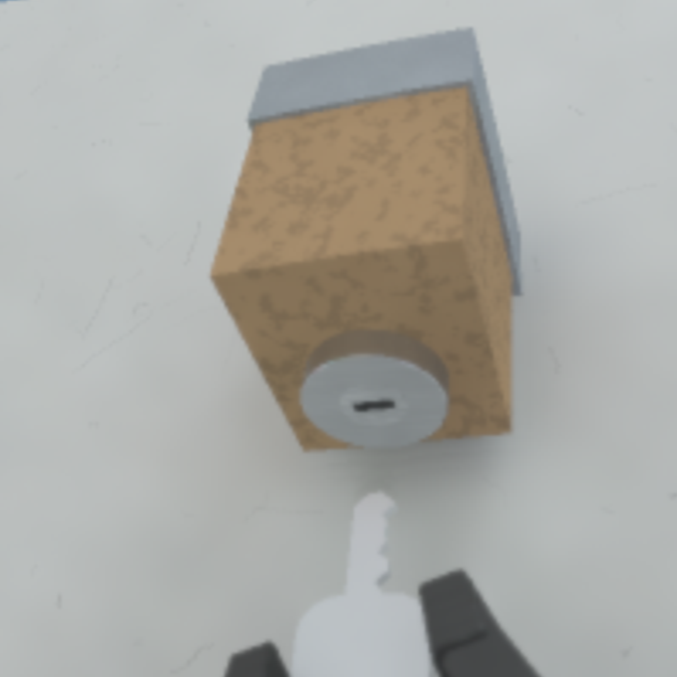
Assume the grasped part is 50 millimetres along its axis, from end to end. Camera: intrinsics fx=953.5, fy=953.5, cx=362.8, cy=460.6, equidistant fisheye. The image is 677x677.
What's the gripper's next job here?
Move the grasped part 2.8 mm left and 3.1 mm to the near side. Then guide it straight in.
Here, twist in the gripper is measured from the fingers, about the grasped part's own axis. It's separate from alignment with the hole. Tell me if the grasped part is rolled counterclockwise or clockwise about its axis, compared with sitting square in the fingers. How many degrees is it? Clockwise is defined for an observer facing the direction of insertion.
Can't tell exactly from this view: probably between 13° clockwise and 20° counterclockwise. I'd look again from closer, or from another side.
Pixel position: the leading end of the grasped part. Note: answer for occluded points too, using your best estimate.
[377, 496]
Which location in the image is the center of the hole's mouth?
[373, 405]
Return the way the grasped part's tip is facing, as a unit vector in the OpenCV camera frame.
[0.08, -0.81, 0.58]
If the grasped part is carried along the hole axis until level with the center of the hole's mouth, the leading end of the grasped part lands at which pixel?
[385, 415]
